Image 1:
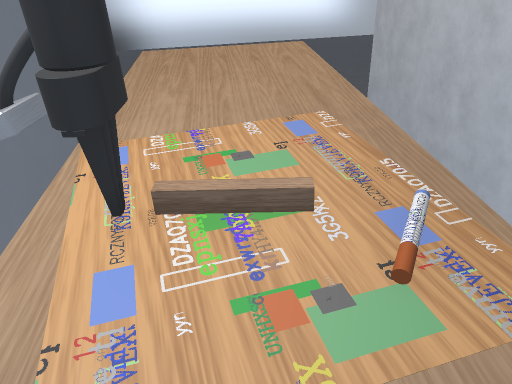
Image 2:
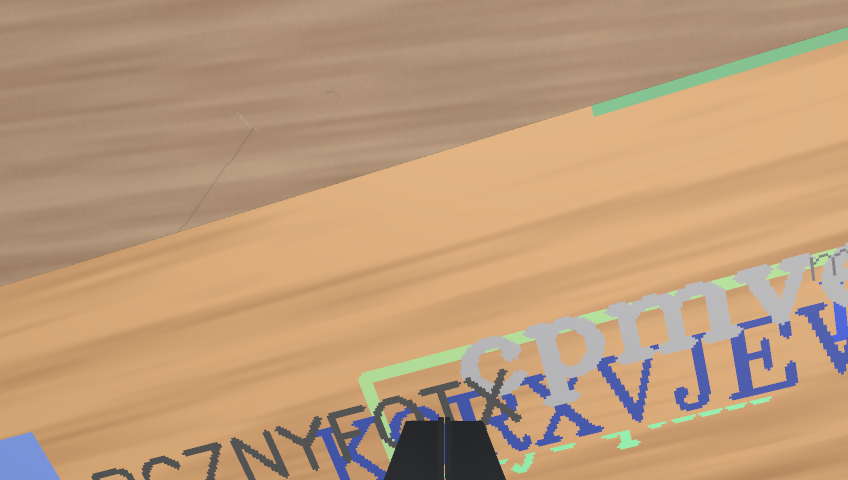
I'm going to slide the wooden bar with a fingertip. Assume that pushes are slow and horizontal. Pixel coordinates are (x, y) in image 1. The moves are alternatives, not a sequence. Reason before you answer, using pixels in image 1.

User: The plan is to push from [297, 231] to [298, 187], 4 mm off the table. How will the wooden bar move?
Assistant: Center of mass: [233, 195]
Looking along the push, its line passes 71 mm right of the center of mass.
Pushing on the right turns it counterclockwise.
Answer: It slides, and turns counterclockwise by about 30° (seen from above).

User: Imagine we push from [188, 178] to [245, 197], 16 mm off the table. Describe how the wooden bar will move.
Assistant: Center of mass: [233, 195]
Looking along the push, its line passes 2 mm left of the center of mass.
That leaves almost no lever to turn it.
Answer: It slides along with almost no turn.

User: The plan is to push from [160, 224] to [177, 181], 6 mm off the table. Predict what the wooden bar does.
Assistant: Center of mass: [233, 195]
Looking along the push, its line passes 75 mm left of the center of mass.
Pushing on the left turns it clockwise.
Answer: It slides, and turns clockwise by about 35° (seen from above).

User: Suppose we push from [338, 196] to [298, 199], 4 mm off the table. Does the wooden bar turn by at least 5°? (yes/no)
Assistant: Center of mass: [233, 195]
The line of the push goes through the center of mass.
That leaves almost no lever to turn it.
Answer: no
